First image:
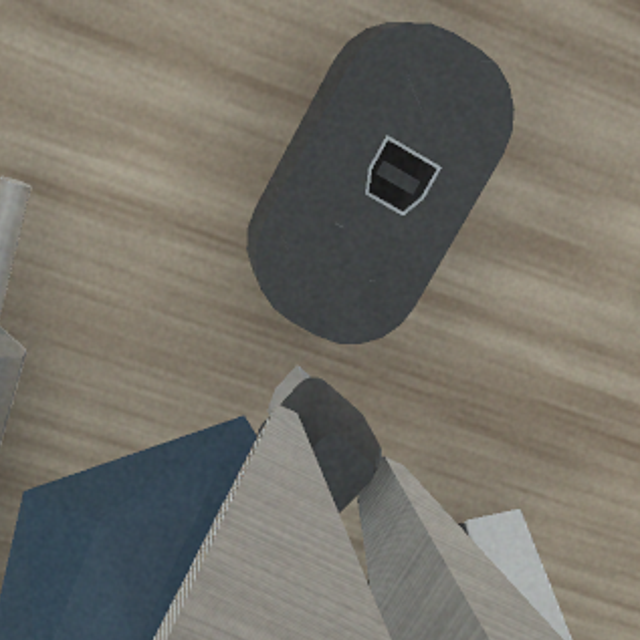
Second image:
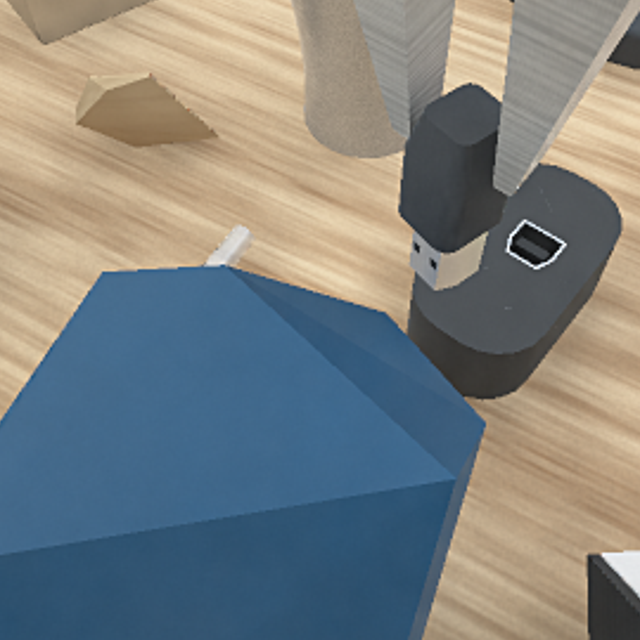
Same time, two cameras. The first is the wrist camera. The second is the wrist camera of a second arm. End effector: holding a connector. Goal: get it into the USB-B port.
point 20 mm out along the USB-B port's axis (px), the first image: (425, 194)
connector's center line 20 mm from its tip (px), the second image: (457, 174)
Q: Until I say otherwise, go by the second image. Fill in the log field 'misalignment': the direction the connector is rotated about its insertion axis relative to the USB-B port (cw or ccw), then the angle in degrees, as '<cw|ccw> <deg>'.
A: cw 13
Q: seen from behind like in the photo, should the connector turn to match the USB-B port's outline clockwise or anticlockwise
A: anticlockwise
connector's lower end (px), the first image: (300, 403)
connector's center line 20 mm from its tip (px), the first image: (319, 448)
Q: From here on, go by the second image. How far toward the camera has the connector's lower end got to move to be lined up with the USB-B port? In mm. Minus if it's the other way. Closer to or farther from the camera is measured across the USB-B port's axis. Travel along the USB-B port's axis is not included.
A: -28.7
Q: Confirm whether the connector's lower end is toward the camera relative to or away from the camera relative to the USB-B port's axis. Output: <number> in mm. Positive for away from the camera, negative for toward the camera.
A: -28.7
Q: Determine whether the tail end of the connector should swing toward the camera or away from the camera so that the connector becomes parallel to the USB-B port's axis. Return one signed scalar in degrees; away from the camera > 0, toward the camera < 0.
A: 1
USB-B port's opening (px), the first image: (399, 178)
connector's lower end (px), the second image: (440, 266)
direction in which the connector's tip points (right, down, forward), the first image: [-0.11, -0.37, 0.92]
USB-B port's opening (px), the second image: (533, 245)
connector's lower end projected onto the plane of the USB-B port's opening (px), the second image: (425, 353)
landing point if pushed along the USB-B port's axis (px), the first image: (282, 358)
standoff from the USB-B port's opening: 25.9 mm
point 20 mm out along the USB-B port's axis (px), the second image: (556, 174)
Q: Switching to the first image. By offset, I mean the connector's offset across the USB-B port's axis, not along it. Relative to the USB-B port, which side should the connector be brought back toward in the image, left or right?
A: Right
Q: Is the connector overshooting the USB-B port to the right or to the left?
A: left
